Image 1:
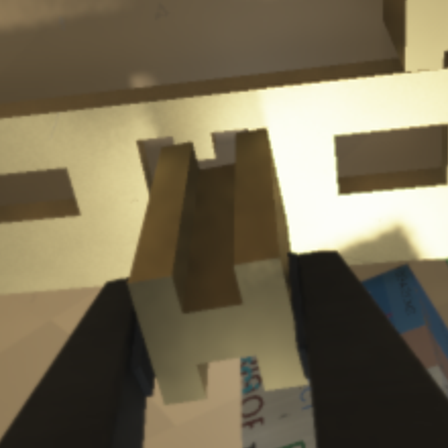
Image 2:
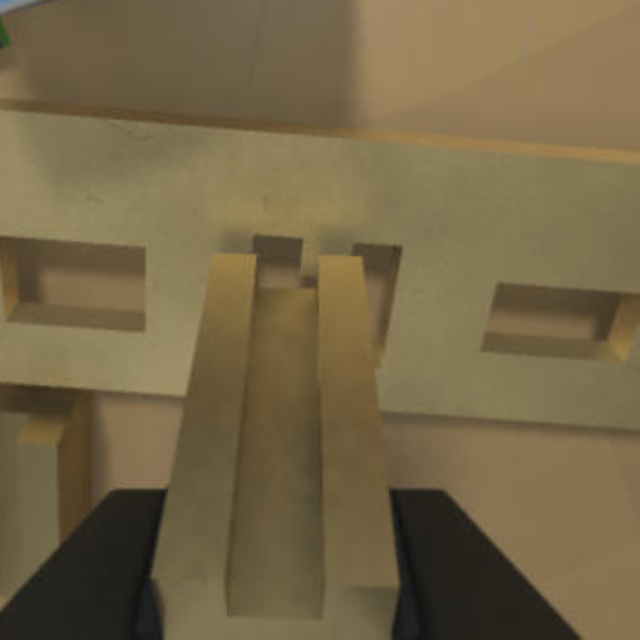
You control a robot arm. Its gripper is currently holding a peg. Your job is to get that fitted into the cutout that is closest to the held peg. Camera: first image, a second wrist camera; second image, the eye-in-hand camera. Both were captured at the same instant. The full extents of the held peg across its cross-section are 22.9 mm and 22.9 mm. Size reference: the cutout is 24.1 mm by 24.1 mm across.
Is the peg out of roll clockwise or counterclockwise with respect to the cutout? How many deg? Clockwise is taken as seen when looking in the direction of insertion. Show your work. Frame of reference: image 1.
Across its tip, its midline runs from [174, 194] to [278, 175]
Matched to the cutout, that would run from [173, 190] to [278, 179]
So it's rolled about 5° counterclockwise
So: counterclockwise, 5 degrees

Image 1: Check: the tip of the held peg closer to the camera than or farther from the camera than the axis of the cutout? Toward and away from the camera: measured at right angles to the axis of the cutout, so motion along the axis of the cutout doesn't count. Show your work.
Image 1: tip at [225, 184], cutout at [200, 179]
Image 2: tip at [287, 310], cutout at [320, 304]
Let g be the gap along the axis, d the offset away from image 1's camera, and s the offset to the right in image 1
s ≈ 5.6 mm
In image 1 it looks 0.8 mm out along the axis: 0.61 g + 0.79 d - 0.02 s = 0.8
In image 2 it looks 0.4 mm out along the axis: 0.52 g - 0.8 d - 0.3 s = 0.4
Solving: g = 2.6 mm, d = -0.9 mm
So: closer

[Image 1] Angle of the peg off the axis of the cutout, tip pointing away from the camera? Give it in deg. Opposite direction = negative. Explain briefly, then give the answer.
If it were straight, the peg would be seen about 38° from end-on
It's seen about 27° from end-on
Its rear end leans 38 - 27 = 11° closer to the camera, so its tip points farther from the camera
So: 11

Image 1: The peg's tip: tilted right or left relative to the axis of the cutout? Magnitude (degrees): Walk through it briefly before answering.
Tip at [225, 184]
30 mm back along its center line: [222, 263]
If it were straight, that would be at [224, 289]
The difference has a component of 3.5 px left
At about 5.65 px/mm, that's 3.5 / 5.65 = 0.6 mm
Its rear end leans asin(0.6 / 30) = 1° that way, so its tip points right
So: right, 1 degree
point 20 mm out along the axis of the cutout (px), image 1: [196, 242]
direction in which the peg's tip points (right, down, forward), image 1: [0.06, -0.32, 0.94]
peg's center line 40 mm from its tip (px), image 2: [278, 552]
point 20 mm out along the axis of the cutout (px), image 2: [327, 380]
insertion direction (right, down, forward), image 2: [0.01, -0.40, 0.92]
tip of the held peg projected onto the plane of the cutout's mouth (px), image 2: [286, 301]
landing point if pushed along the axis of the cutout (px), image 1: [225, 177]

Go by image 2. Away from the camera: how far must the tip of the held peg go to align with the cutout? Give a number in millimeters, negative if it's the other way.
0.9

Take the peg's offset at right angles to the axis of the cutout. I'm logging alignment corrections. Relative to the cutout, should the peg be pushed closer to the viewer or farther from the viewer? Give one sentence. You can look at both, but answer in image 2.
It should be pushed farther from the viewer.
